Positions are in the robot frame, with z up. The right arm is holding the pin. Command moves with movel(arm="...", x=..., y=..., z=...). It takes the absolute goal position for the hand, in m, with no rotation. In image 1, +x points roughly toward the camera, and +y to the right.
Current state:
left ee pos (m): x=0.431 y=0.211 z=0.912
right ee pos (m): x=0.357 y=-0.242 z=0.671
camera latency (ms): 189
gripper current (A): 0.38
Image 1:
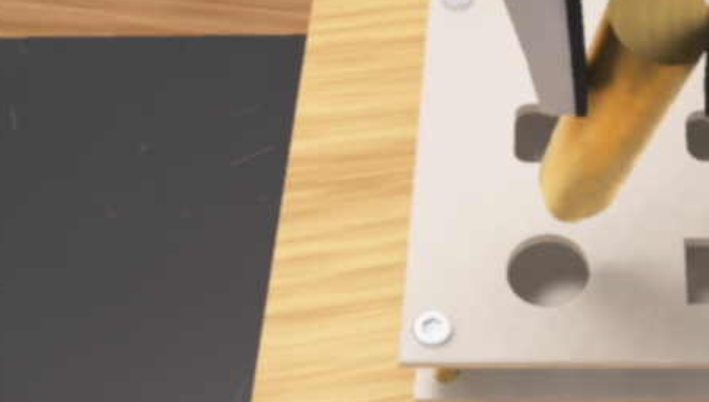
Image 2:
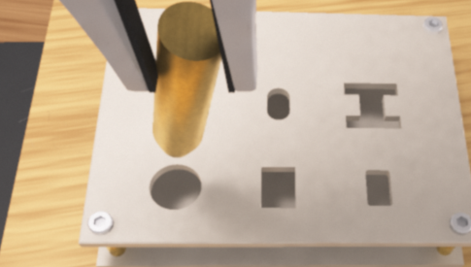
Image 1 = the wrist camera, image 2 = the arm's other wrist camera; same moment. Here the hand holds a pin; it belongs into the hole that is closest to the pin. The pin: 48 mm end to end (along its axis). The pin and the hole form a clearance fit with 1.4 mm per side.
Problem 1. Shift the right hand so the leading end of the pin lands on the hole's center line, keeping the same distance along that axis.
movel(arm="right", x=0.357, y=-0.246, z=0.671)
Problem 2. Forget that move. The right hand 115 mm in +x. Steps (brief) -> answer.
Now at x=0.357 y=-0.242 z=0.671
Move by x=0.115 y=0.000 z=0.000
x: 0.357 + 0.115 = 0.472
y: -0.242 + 0.000 = -0.242
z: 0.671 + 0.000 = 0.671
Answer: movel(arm="right", x=0.472, y=-0.242, z=0.671)
